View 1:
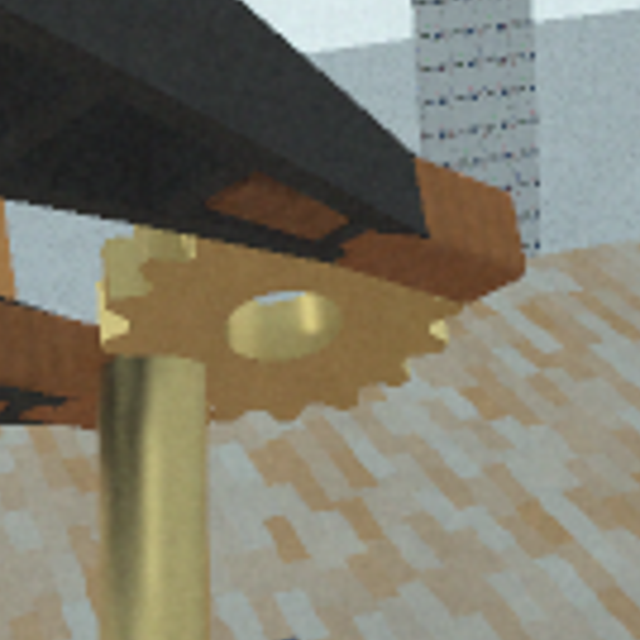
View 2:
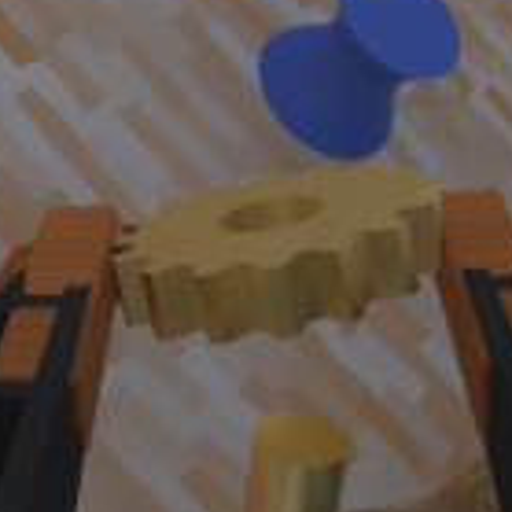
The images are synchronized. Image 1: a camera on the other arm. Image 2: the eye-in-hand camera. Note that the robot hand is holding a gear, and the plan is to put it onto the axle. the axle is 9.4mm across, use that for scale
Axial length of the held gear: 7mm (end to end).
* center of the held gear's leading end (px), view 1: (283, 327)
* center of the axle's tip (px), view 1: (151, 370)
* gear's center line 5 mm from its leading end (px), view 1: (277, 285)
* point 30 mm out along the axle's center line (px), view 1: (148, 58)
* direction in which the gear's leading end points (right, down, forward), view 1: [0.07, 0.80, -0.59]
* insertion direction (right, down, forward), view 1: [0.01, 0.95, -0.31]
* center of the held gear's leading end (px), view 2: (284, 276)
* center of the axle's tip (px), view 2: (301, 438)
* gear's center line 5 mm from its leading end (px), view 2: (275, 232)
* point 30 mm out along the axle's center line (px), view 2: (338, 155)
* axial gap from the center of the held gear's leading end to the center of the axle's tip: 7.9 mm
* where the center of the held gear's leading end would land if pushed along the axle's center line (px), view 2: (276, 339)
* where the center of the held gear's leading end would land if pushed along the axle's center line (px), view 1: (285, 407)
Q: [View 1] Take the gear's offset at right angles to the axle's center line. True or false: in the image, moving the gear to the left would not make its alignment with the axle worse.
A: True
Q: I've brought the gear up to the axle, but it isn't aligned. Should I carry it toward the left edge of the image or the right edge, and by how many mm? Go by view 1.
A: The left edge, 12.1 mm
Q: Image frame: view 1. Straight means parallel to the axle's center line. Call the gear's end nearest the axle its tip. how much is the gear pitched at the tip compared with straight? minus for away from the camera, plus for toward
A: +18°
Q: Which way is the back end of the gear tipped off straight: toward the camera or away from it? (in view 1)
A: The back end is tipped away from the camera.
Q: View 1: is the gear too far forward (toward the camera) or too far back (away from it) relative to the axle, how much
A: too far back, 14.2 mm
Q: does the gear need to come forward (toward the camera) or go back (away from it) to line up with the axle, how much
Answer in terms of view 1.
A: forward, 14.2 mm
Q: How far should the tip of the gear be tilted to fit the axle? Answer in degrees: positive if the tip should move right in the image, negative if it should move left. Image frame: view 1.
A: -5°
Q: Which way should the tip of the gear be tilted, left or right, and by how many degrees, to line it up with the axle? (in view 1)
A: Left, 5 degrees
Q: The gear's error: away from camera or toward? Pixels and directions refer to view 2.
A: Away from the camera.
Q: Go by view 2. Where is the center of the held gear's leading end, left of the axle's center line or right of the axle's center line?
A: left
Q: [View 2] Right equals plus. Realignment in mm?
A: 3.7 mm
